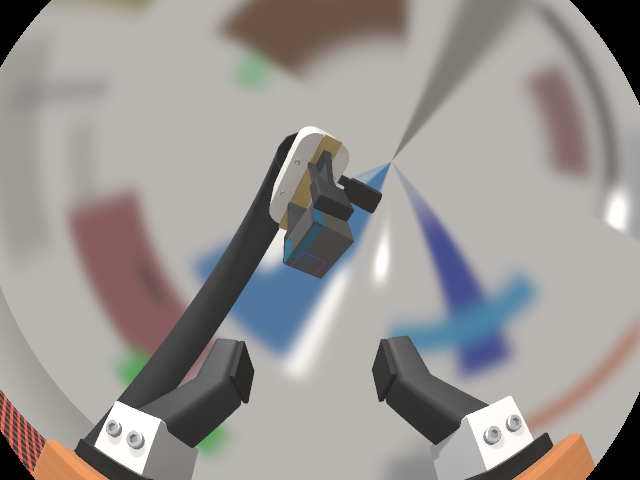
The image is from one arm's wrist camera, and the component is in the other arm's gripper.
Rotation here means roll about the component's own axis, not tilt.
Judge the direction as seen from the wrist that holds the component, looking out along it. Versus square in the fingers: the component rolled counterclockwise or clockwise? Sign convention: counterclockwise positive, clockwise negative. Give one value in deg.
+5

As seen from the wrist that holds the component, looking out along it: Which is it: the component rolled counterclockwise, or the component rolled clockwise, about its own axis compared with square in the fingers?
counterclockwise

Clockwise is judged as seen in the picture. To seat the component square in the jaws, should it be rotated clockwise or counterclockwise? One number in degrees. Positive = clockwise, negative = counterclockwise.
-5

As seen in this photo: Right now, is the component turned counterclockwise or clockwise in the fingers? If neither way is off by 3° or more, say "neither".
clockwise
